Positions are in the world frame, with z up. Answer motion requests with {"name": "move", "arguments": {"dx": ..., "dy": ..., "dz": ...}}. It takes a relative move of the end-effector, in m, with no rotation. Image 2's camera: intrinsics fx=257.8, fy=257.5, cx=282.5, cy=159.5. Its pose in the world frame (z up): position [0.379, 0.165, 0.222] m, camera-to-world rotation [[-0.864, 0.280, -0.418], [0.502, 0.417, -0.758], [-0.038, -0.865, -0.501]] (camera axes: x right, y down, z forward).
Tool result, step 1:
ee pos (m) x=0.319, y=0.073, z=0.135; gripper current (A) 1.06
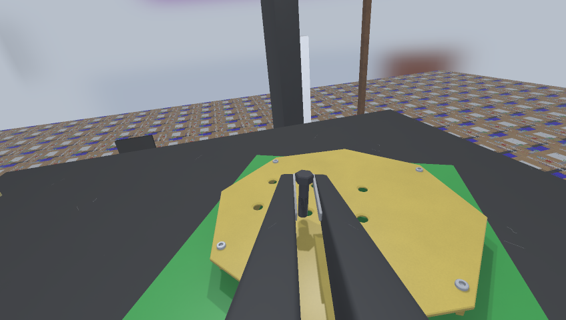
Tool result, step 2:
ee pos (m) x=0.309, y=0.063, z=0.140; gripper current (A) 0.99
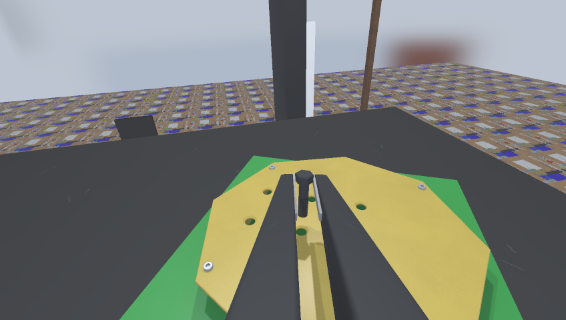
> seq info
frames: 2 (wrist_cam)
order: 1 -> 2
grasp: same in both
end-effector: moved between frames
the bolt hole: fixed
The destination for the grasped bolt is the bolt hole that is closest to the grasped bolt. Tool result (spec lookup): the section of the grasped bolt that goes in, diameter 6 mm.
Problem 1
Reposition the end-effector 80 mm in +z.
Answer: {"name": "move", "arguments": {"dx": 0.000, "dy": 0.000, "dz": 0.080}}

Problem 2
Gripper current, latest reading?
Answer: 0.99 A
